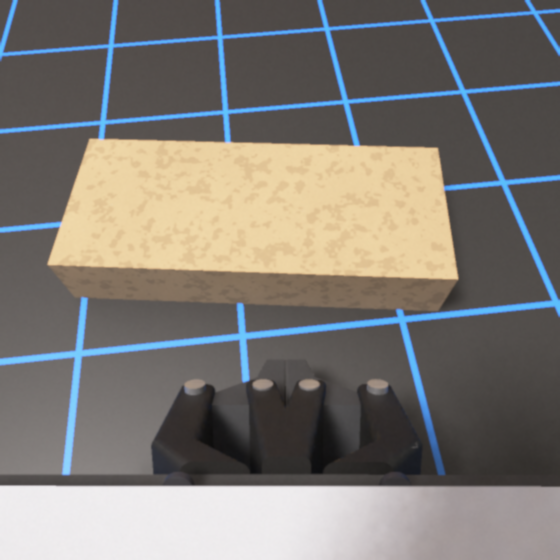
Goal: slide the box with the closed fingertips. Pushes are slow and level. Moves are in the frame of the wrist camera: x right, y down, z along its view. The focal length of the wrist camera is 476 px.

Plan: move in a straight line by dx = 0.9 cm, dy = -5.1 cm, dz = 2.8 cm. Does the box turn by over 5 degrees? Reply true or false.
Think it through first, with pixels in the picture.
The push goes from (286, 394) to (313, 220).
In the picture, it goes mostly up.
The center of mass is at (257, 222).
The push's line passes right of the center of mass.
Pushing up, right of the center of mass, turns it counterclockwise.
Answer: true
